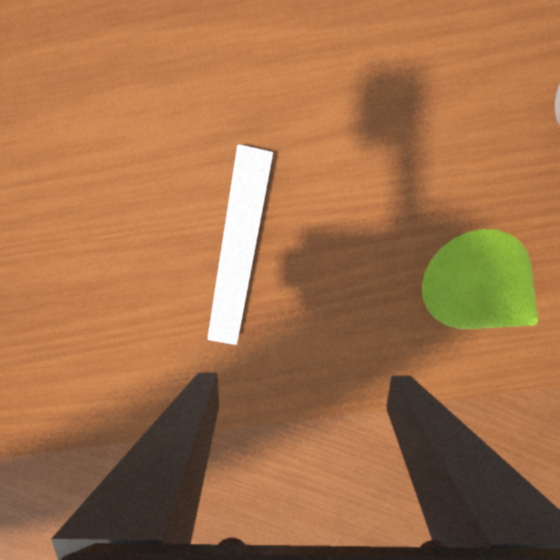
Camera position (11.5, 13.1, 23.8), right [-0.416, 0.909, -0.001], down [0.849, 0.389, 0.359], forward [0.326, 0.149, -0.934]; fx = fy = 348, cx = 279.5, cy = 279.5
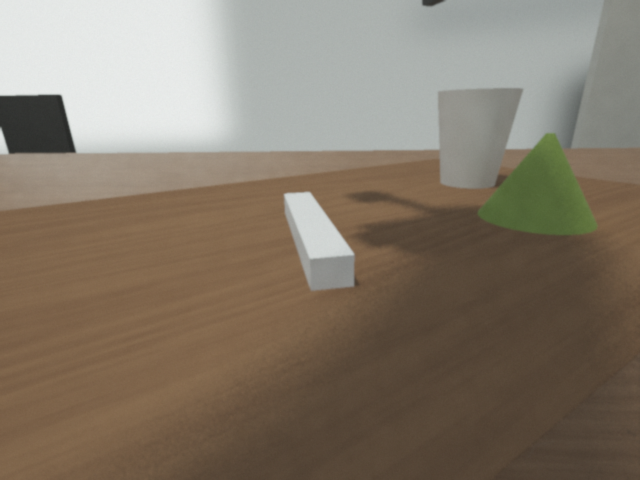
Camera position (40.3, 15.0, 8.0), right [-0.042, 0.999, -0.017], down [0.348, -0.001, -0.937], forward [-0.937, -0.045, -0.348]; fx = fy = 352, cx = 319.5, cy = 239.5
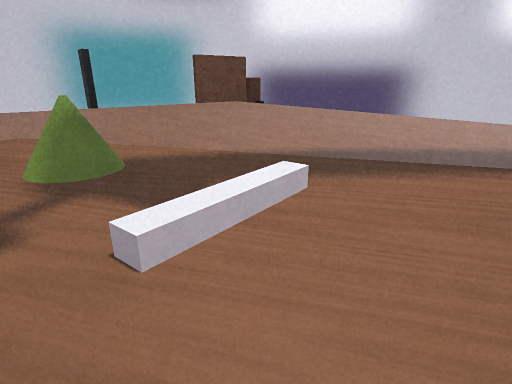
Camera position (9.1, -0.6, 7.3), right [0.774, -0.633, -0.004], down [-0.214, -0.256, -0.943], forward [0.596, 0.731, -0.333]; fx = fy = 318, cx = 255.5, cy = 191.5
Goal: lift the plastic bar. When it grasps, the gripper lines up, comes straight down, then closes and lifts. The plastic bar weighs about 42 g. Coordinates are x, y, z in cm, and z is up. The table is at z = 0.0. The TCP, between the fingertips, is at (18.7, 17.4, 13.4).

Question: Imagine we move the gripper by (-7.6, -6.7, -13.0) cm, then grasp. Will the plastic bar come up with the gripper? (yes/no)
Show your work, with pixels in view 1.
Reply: Open fingertips: (195, 120) and (296, 122)
Their height above the table: 0.4 cm
Way in: clear.
Between the pads: nothing. They close 0.6 cm to the side of it.
Answer: no
